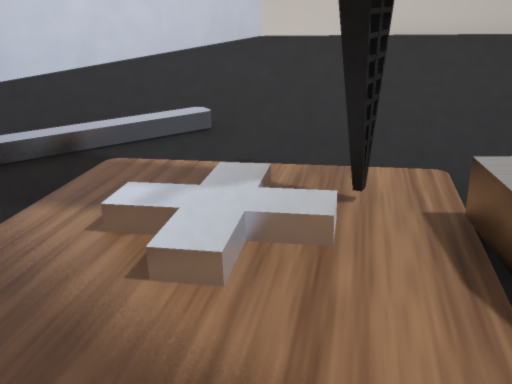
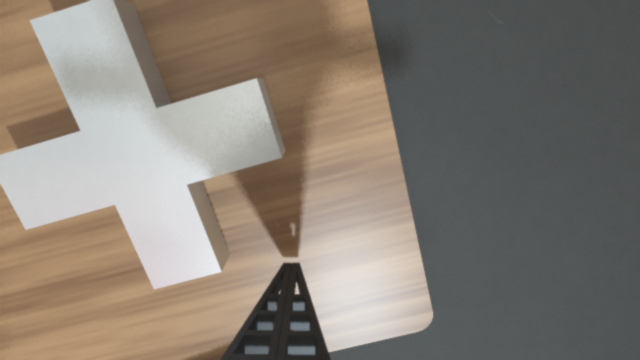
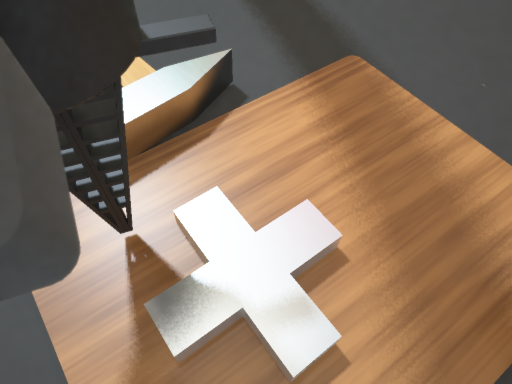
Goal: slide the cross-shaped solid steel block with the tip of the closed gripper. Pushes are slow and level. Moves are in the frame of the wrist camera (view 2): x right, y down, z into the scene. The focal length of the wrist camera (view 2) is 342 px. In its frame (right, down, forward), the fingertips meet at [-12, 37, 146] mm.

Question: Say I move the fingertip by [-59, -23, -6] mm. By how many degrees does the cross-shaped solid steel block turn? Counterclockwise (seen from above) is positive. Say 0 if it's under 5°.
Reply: -28

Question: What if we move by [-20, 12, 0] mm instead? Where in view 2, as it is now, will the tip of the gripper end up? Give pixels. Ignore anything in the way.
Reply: [245, 296]

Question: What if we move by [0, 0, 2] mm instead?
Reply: [292, 266]
